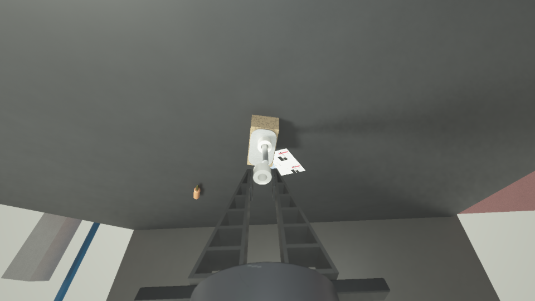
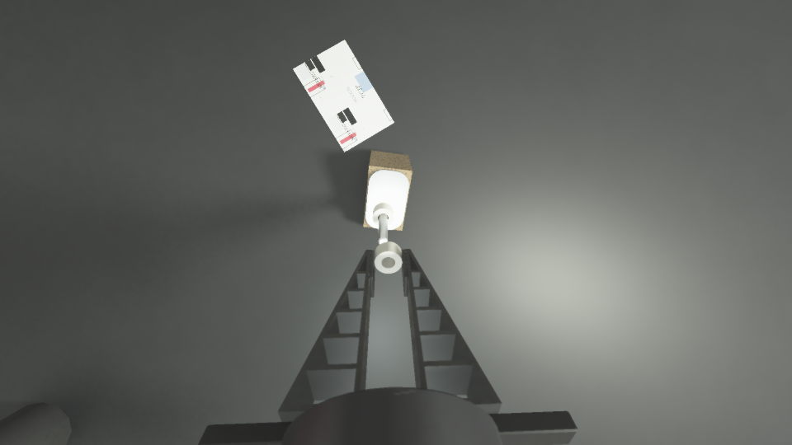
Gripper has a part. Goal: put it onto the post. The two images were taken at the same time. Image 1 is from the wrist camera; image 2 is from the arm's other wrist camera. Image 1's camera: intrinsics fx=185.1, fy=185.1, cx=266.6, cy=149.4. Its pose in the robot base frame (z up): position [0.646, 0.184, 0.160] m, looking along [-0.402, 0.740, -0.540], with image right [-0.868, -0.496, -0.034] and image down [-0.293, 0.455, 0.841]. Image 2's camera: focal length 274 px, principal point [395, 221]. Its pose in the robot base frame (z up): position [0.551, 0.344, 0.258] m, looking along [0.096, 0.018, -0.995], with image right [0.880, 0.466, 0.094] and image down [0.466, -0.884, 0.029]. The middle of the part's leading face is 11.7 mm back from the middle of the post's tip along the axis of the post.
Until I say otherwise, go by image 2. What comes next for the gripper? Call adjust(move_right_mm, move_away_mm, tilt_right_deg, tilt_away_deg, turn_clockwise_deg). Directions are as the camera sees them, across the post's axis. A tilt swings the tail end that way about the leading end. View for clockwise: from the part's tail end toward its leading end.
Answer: adjust(-3.6, 0.0, 1, 1, 0)
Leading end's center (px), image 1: [262, 170]
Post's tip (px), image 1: [265, 163]
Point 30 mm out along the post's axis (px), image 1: [266, 182]
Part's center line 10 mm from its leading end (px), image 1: [262, 176]
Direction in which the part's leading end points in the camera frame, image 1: [-0.05, -0.51, 0.86]
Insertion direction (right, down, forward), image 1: [-0.03, -0.49, 0.87]
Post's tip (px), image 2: [382, 242]
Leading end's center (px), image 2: [388, 252]
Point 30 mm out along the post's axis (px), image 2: [382, 270]
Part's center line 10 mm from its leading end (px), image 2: [388, 261]
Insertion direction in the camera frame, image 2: [-0.03, -0.49, 0.87]
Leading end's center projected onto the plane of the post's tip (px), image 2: [388, 242]
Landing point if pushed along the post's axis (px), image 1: [262, 163]

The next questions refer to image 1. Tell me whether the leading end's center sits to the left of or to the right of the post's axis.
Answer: Left

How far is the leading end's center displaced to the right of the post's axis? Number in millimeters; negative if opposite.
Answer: -3.6

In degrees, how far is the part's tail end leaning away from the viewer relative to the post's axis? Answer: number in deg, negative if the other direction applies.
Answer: 1
